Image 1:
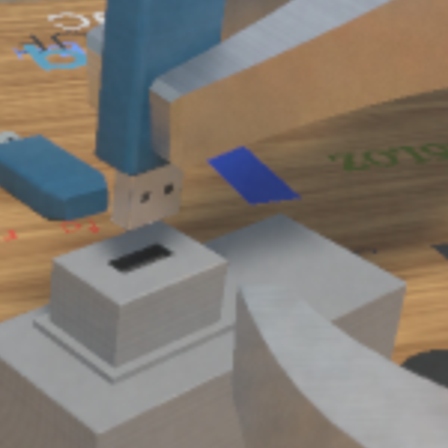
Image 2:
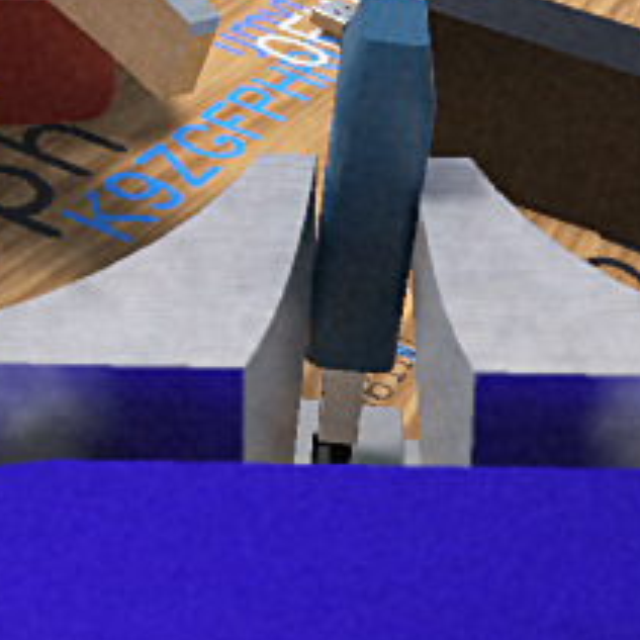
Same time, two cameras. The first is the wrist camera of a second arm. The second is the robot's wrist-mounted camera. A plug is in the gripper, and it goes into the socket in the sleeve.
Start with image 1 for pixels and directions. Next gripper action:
It's lined up and straight, so slide it straight in.
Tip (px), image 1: (145, 217)
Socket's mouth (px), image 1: (141, 258)
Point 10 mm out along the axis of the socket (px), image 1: (146, 207)
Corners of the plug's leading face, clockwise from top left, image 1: (110, 221), (162, 203), (179, 213), (127, 232)
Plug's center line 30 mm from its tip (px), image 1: (161, 53)
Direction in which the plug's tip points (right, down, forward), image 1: [-0.09, 0.88, 0.47]
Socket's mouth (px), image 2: (330, 467)
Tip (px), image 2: (338, 410)
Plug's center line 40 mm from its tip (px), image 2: (382, 99)
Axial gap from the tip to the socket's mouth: 8 mm
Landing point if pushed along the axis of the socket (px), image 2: (330, 466)
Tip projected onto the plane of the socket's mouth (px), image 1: (141, 258)

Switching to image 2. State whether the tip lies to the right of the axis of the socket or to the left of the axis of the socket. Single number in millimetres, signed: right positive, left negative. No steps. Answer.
0
